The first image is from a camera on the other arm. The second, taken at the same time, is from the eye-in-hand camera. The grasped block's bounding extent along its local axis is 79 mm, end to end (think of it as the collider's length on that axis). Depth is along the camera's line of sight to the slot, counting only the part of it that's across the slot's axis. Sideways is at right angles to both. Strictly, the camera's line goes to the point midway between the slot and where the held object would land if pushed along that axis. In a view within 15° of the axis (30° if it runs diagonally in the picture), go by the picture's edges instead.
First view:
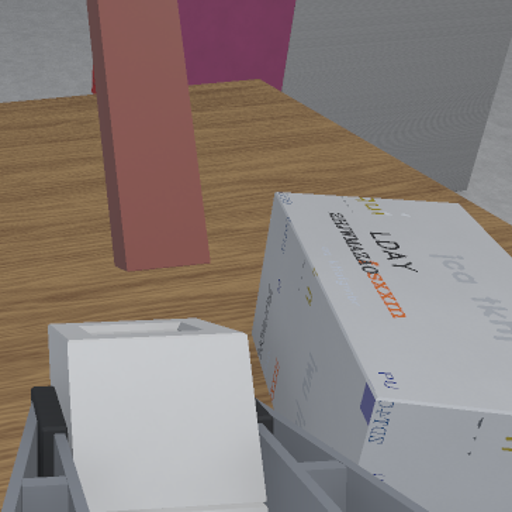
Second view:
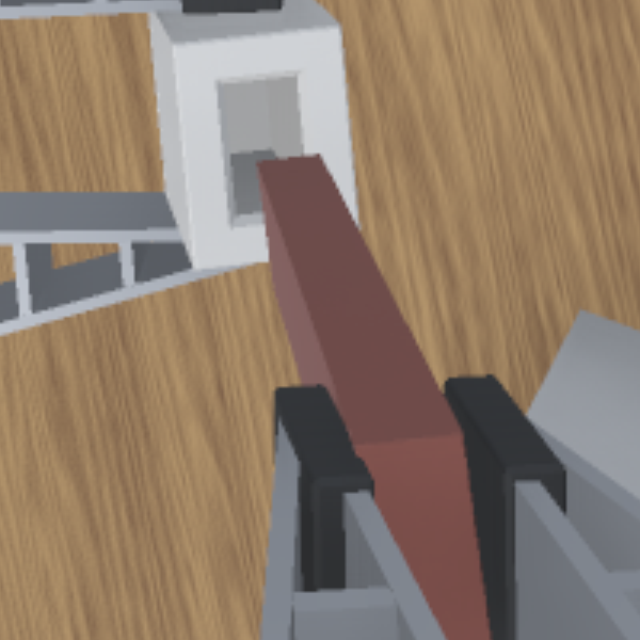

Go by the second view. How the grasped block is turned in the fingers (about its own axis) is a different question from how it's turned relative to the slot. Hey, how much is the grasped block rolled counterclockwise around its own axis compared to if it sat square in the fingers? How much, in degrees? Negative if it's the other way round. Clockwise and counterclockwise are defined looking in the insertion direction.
+5.9
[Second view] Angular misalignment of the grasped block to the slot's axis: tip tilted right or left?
Right
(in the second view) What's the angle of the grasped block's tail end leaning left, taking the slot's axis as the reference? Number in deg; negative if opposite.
+3.4
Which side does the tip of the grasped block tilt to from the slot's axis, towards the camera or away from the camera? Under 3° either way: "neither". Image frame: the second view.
Away
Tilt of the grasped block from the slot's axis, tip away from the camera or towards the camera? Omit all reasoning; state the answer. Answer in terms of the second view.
Away
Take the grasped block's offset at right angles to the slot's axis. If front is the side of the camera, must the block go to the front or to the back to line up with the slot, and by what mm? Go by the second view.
To the front, 5.9 mm.
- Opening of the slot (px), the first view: (138, 328)
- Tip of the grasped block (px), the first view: (161, 265)
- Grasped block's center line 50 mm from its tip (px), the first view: (134, 32)
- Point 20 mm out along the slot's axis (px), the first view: (130, 227)
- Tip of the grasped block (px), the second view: (296, 221)
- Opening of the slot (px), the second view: (268, 148)
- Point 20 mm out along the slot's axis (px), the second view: (300, 199)
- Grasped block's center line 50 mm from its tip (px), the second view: (360, 385)
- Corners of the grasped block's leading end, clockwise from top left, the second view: (255, 161), (320, 153), (337, 281), (273, 288)
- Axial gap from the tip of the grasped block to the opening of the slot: 1.21 cm
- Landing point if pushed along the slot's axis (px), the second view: (277, 189)
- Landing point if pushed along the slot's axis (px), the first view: (166, 326)
